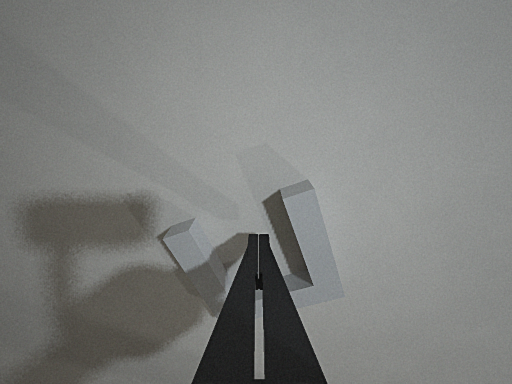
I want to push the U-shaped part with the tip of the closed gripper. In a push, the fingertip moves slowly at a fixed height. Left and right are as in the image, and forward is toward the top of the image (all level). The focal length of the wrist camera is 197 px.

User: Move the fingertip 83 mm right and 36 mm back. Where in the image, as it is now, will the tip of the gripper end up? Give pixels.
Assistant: [364, 279]

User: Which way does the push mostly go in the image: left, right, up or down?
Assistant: right

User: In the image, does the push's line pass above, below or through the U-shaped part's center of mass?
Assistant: Above it

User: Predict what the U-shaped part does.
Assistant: It slides, and turns clockwise by about 30° (seen from above).

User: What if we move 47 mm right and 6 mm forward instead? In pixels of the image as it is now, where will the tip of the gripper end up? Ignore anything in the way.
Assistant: [326, 235]
